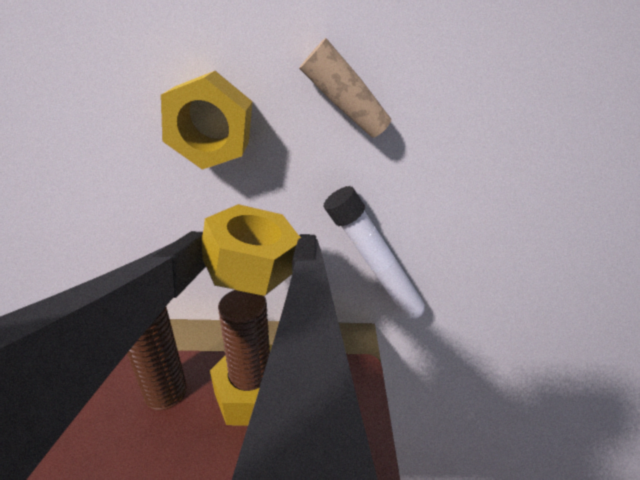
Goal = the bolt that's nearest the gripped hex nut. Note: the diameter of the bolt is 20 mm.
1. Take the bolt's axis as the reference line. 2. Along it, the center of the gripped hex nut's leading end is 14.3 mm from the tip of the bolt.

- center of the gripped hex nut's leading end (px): [247, 264]
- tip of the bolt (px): [242, 302]
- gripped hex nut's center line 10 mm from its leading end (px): [251, 244]
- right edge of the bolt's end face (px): [264, 299]
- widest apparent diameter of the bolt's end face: 46 px
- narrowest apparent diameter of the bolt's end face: 30 px
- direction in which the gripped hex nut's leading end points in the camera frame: [-0.26, 0.82, 0.51]
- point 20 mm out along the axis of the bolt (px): [237, 262]
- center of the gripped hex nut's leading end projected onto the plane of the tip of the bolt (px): [250, 292]
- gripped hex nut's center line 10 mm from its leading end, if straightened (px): [245, 243]
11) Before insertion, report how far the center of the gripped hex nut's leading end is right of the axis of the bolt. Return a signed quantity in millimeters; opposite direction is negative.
3.5
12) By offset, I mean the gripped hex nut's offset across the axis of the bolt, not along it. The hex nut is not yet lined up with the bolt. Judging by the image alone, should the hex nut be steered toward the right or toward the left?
Toward the left
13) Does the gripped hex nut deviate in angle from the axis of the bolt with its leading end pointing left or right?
left
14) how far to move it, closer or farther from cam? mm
closer, 5.7 mm
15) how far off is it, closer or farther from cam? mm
farther, 5.7 mm
